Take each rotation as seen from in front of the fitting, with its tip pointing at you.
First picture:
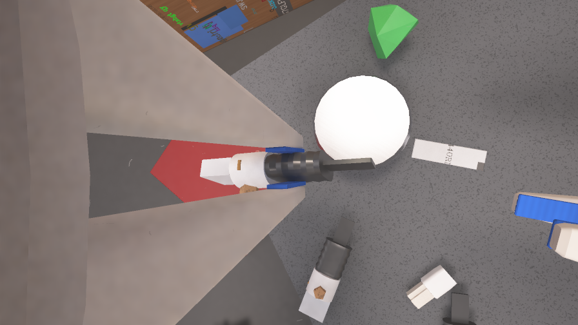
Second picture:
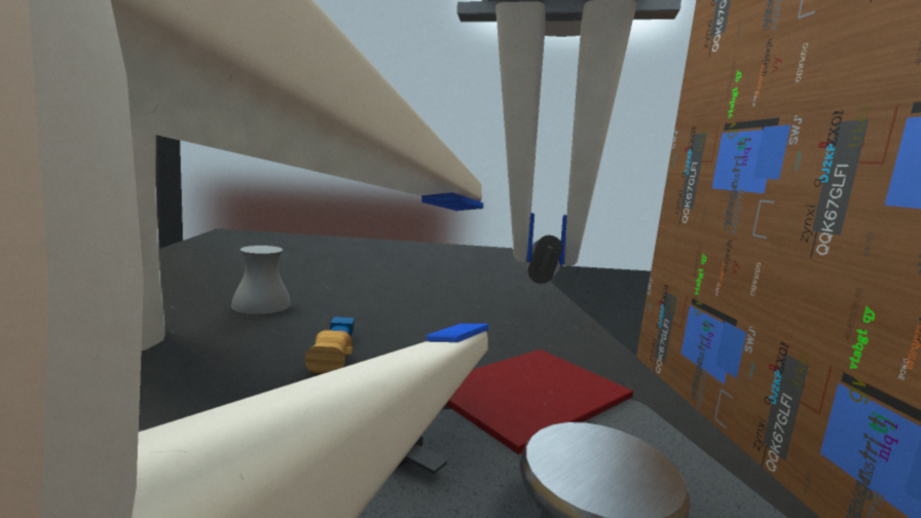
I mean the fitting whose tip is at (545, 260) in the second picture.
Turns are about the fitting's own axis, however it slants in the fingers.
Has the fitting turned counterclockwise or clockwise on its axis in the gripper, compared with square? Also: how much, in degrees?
Clockwise, 15°
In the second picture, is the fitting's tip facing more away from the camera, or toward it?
Toward
